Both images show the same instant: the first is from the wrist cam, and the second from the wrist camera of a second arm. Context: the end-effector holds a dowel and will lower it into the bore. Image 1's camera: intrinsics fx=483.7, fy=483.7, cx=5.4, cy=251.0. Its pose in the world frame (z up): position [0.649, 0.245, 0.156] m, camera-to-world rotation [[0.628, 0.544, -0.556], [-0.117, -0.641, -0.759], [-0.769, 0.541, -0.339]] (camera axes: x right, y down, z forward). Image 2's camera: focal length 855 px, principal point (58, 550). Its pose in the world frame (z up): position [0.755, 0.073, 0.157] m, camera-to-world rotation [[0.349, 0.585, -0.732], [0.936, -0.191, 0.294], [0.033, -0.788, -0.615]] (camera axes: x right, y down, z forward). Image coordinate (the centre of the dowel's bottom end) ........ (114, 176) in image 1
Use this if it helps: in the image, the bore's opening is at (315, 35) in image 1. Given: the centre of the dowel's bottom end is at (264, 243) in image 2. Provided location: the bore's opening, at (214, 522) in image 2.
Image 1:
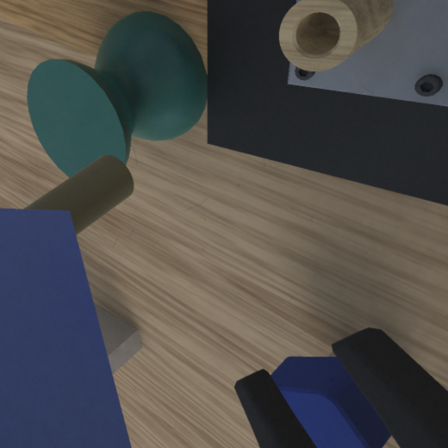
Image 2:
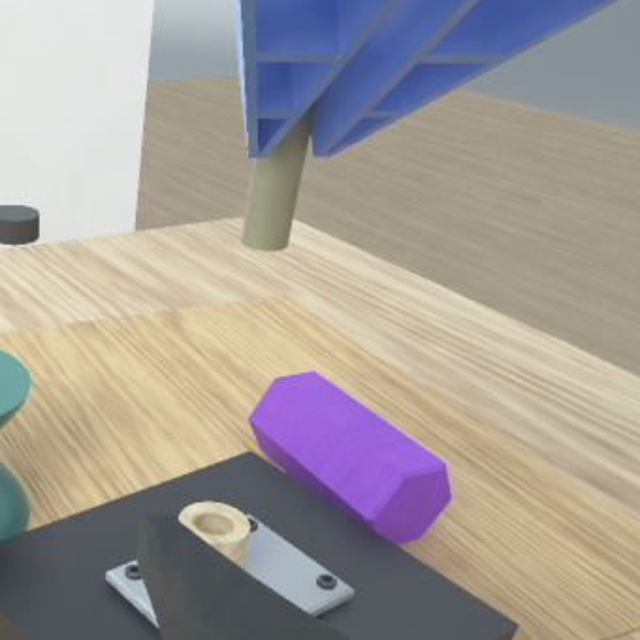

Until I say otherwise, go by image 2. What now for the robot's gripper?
It's lined up and straight, so guide it straight in.
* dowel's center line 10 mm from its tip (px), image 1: (78, 202)
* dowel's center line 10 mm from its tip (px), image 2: (273, 193)
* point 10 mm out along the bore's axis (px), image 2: (220, 490)
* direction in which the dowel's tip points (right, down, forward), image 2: [-0.04, 0.79, 0.61]
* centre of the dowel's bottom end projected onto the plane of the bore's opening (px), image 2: (214, 522)
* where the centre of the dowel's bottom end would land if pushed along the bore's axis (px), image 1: (315, 35)
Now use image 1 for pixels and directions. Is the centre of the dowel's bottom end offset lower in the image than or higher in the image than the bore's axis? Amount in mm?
0 mm
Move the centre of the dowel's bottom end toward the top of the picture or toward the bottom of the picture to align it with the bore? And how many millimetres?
0 mm
